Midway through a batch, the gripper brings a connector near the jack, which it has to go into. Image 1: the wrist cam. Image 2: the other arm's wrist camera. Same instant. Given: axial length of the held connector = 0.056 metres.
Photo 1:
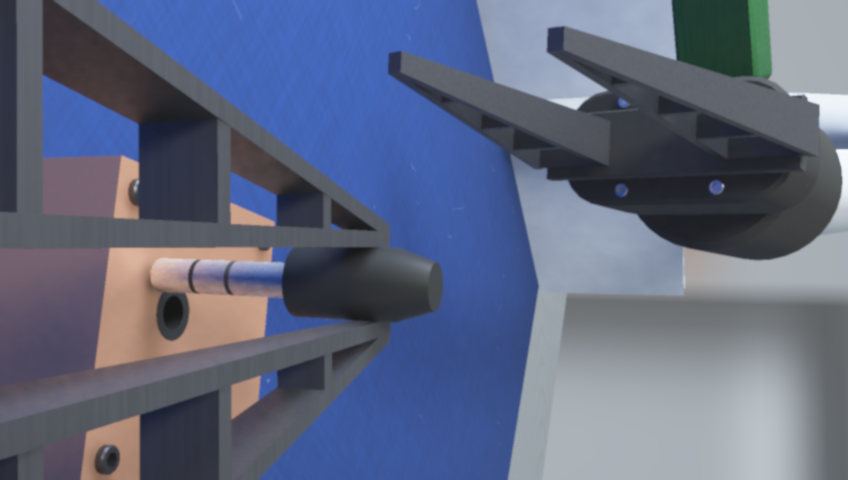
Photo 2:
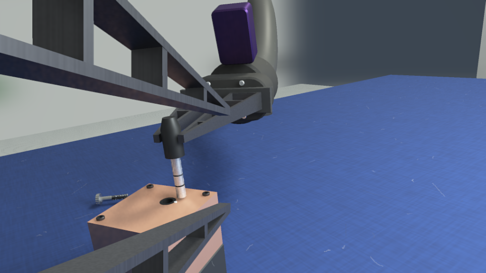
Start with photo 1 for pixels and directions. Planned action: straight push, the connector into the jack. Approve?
Not yet. Move the connector 7.2 mm down in the image and 6.2 mm away from the camera. Then push it straight in.
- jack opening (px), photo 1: (173, 312)
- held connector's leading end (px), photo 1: (156, 275)
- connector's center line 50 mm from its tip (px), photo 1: (403, 285)
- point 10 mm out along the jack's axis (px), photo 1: (217, 314)
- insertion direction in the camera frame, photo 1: [-0.95, 0.00, 0.31]
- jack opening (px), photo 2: (167, 201)
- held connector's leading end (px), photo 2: (181, 197)
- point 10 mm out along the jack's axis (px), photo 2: (165, 187)
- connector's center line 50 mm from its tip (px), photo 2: (170, 126)
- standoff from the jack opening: 0.2 mm
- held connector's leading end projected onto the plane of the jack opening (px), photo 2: (181, 197)
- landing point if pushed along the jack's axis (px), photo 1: (155, 275)
